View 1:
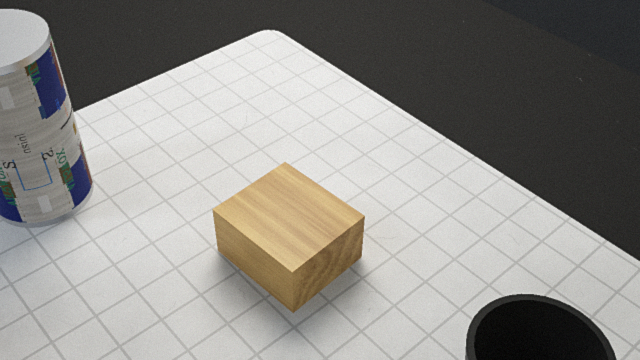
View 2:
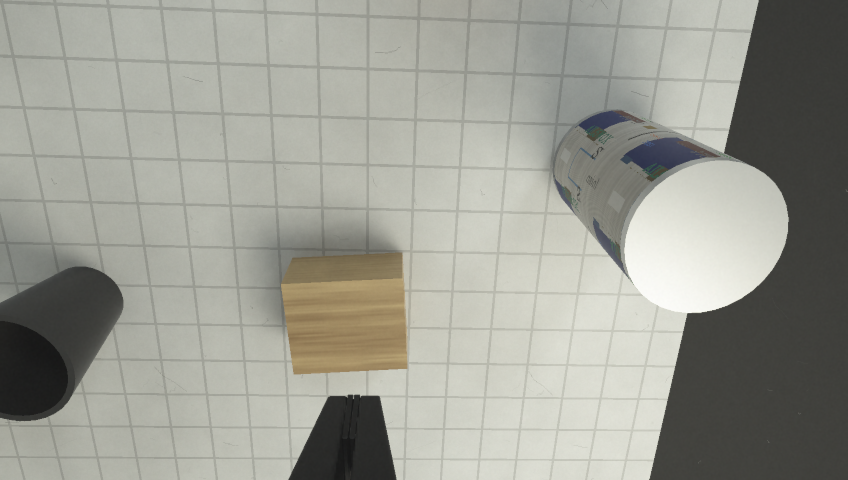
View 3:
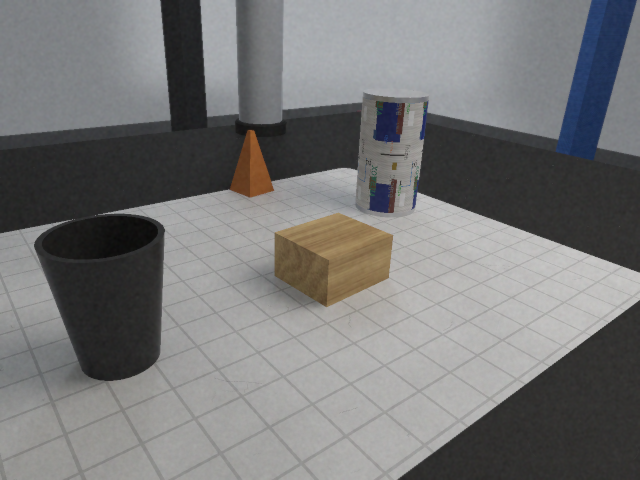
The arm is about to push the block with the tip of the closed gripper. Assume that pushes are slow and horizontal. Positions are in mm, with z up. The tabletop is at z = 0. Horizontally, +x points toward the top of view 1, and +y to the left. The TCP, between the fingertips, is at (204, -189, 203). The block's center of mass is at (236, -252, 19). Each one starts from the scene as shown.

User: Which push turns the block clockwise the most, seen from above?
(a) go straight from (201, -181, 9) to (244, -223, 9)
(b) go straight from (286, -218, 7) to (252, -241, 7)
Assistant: (a)
